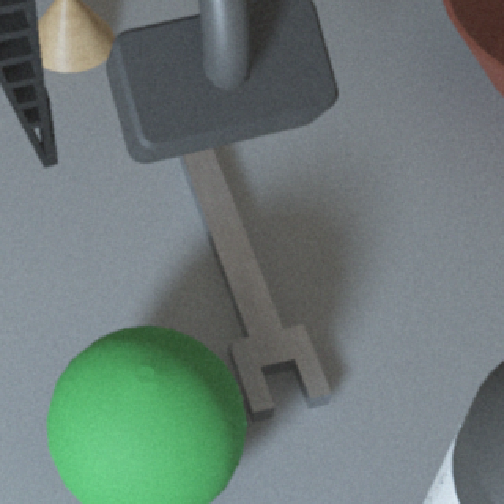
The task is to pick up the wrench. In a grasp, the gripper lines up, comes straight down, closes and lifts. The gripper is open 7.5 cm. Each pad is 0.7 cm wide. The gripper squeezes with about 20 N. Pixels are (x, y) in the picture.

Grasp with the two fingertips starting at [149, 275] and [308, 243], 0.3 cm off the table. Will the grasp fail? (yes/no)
no
